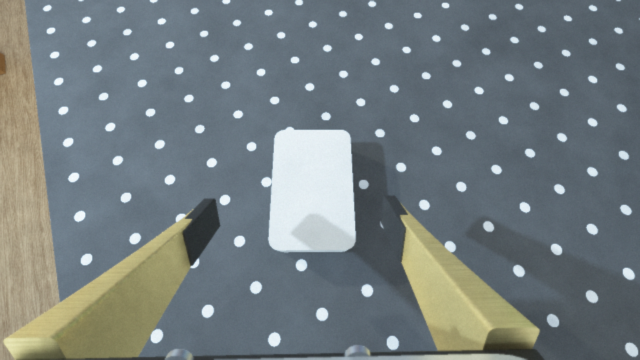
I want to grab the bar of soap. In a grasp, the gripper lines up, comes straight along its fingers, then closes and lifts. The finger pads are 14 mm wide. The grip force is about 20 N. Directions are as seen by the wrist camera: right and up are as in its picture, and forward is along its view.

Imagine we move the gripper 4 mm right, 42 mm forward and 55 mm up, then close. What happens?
The fingers miss it, and close on air.

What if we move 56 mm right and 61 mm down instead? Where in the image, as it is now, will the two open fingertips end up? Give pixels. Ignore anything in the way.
[321, 323] and [484, 320]

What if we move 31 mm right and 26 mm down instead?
[275, 260] and [439, 257]

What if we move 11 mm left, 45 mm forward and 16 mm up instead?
[228, 181] and [351, 179]
